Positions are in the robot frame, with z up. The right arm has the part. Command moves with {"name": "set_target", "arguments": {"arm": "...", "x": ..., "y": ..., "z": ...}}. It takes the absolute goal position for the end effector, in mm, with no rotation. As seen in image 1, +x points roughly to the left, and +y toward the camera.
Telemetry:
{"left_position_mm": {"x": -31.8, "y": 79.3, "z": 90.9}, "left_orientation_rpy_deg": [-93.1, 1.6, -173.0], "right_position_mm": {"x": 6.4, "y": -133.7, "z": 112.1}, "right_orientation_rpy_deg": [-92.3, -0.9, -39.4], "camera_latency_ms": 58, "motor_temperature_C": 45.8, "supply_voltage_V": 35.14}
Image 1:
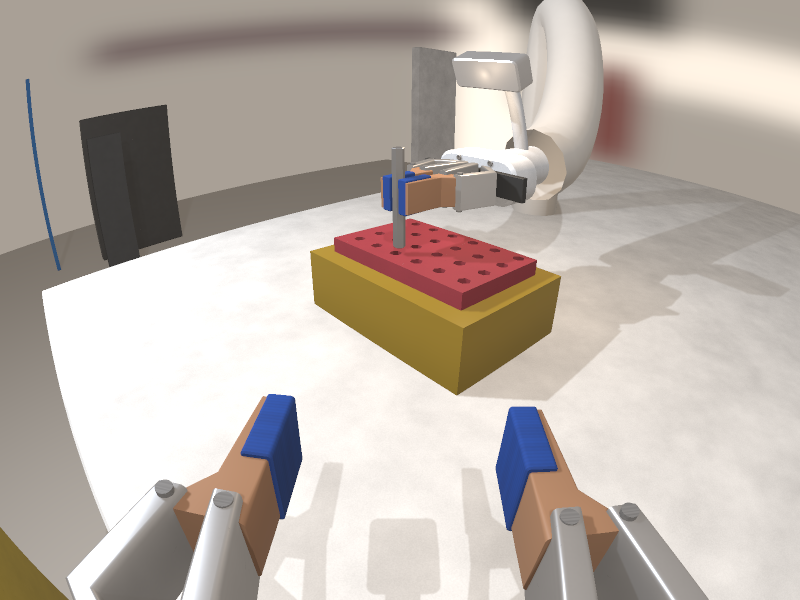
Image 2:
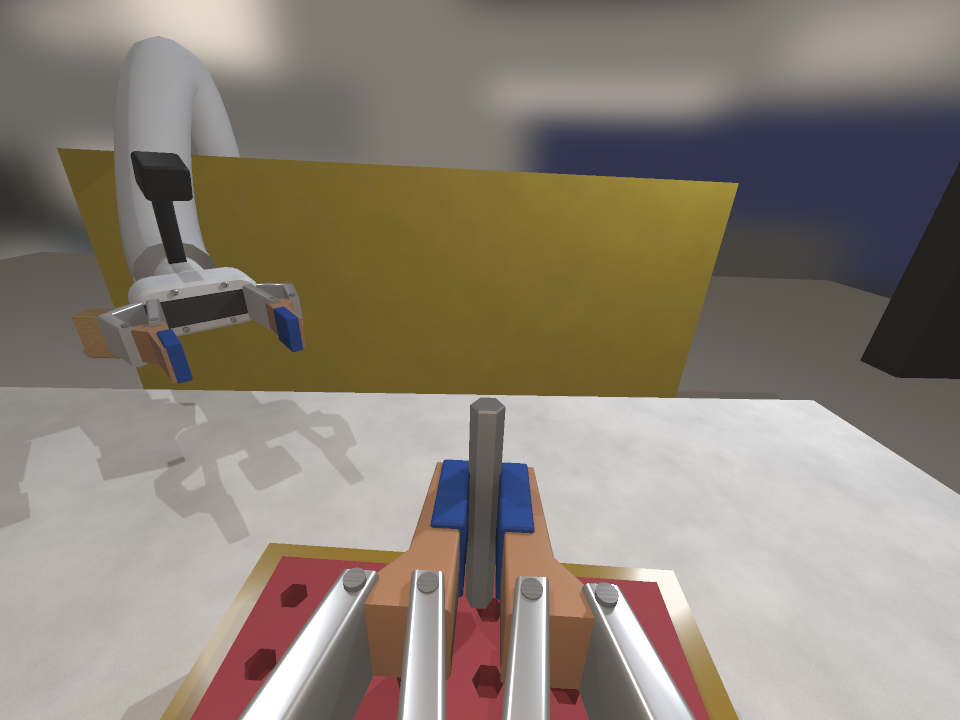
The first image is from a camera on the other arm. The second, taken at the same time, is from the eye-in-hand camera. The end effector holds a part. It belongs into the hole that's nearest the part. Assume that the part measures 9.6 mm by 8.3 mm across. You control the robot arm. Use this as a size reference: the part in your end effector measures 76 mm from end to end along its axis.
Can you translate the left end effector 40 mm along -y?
{"name": "set_target", "arguments": {"arm": "left", "x": -31.8, "y": 39.3, "z": 90.9}}
